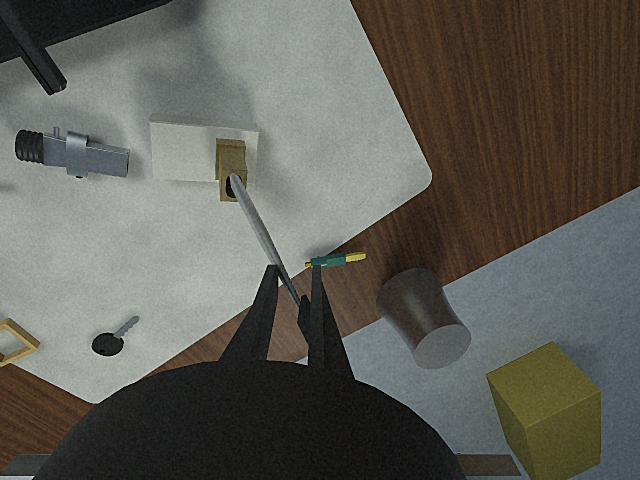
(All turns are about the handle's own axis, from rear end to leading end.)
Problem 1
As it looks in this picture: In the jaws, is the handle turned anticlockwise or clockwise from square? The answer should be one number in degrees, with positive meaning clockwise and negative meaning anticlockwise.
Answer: +7
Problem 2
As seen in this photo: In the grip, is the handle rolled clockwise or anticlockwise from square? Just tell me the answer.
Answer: Clockwise
